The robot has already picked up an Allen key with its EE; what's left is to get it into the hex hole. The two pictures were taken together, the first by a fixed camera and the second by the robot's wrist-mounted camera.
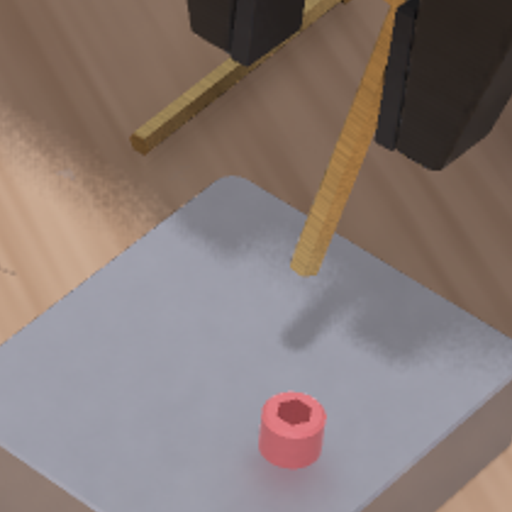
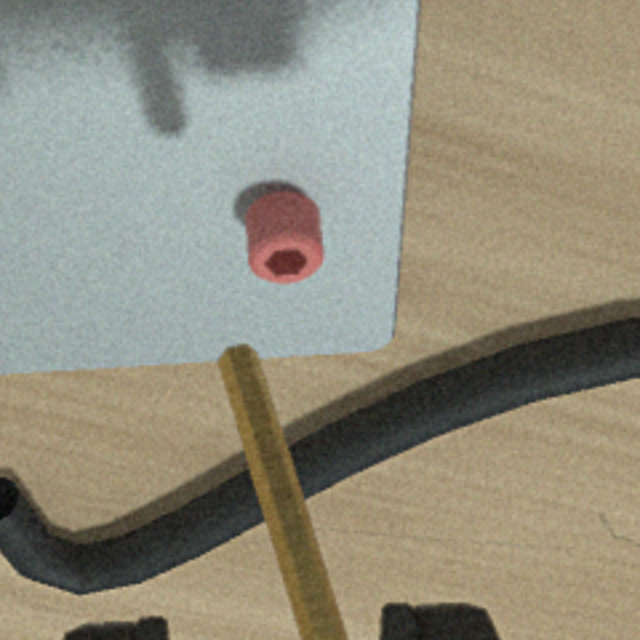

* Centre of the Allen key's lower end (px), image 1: [304, 266]
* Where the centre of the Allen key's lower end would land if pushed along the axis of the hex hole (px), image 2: [228, 222]
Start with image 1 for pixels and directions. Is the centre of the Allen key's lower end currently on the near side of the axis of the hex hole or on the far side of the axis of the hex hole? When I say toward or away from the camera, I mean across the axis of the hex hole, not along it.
Far side
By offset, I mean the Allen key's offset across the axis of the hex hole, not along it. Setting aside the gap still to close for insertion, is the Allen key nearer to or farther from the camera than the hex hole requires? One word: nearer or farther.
farther
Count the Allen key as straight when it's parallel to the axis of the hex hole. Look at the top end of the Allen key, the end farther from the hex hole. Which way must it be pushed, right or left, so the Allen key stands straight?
Left
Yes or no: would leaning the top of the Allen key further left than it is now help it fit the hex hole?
yes
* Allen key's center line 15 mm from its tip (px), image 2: [288, 522]
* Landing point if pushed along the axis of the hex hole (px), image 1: [292, 360]
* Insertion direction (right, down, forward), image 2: [-0.03, -0.86, 0.51]
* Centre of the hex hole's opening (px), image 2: [286, 262]
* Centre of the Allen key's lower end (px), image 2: [236, 354]
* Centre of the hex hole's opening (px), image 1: [294, 412]
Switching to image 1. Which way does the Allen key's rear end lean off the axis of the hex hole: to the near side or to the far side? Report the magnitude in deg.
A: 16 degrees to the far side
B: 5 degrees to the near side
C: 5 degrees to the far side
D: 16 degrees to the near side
B
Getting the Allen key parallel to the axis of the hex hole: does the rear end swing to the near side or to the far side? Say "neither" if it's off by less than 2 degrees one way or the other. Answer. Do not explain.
Far side
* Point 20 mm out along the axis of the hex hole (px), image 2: [303, 474]
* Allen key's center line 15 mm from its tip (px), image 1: [345, 161]
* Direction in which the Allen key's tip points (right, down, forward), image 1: [-0.12, 0.59, 0.80]
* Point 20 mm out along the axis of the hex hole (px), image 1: [314, 259]
